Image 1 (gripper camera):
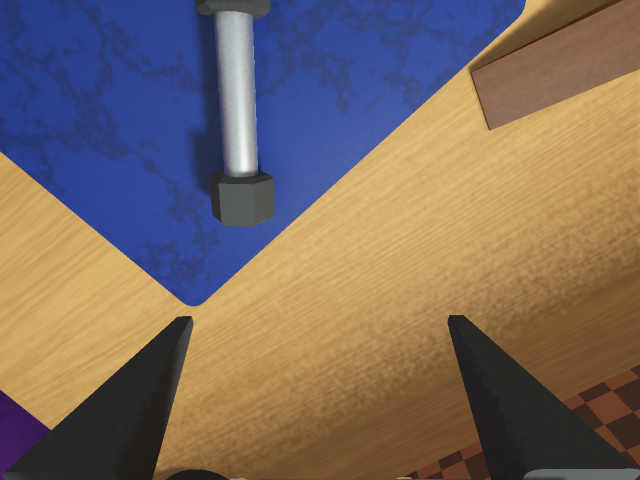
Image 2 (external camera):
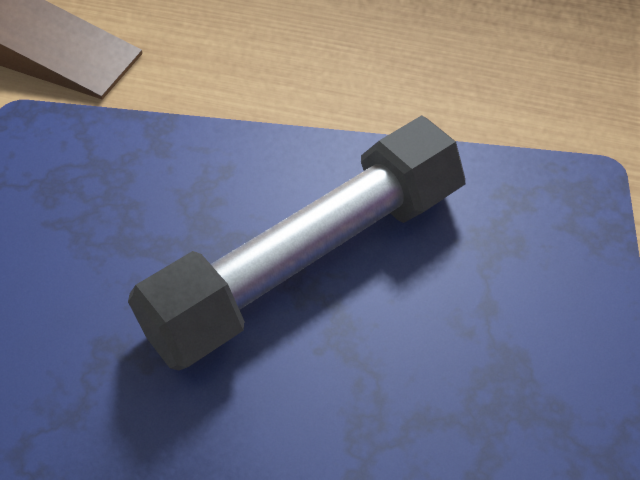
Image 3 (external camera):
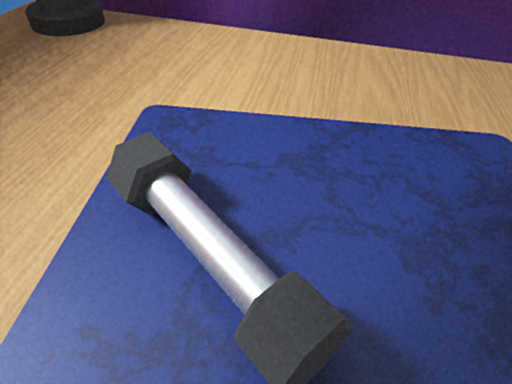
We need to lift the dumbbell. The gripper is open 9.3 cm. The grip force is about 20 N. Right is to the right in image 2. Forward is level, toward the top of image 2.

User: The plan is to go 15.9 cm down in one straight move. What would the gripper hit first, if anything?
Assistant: The dumbbell
